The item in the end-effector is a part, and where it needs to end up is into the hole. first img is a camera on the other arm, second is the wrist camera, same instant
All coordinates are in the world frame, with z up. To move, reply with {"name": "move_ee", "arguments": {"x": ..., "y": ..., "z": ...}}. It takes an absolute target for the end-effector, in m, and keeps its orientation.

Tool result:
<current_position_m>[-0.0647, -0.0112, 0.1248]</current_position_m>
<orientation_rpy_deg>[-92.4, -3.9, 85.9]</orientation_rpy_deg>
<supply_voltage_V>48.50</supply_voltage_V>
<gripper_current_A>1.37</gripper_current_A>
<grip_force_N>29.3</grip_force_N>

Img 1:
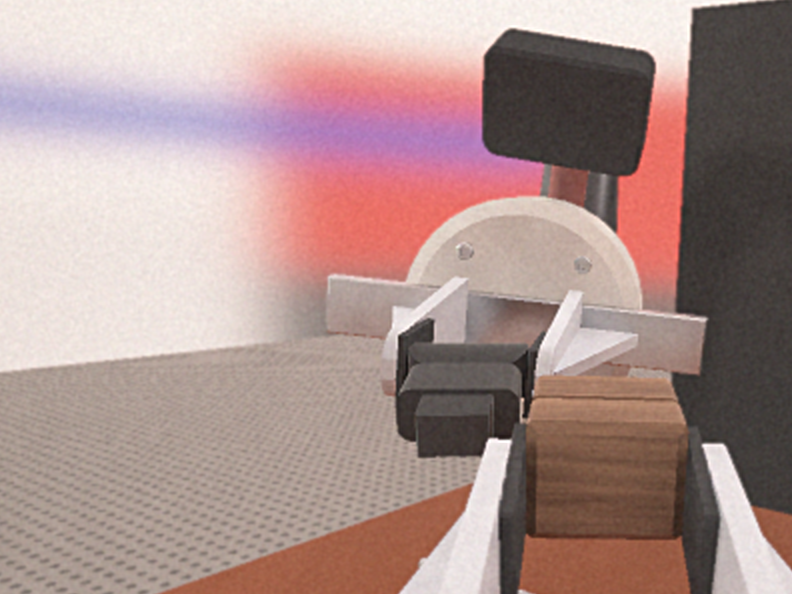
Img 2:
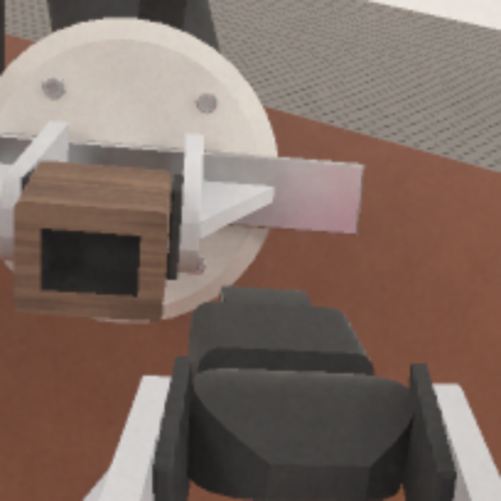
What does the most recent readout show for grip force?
29.3 N
